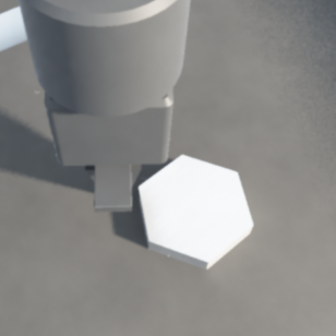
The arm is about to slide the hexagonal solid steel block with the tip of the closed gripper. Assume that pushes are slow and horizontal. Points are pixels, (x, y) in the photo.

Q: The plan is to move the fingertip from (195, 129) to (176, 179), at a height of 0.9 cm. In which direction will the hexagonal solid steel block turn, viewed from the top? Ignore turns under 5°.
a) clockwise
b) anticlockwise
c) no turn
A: b
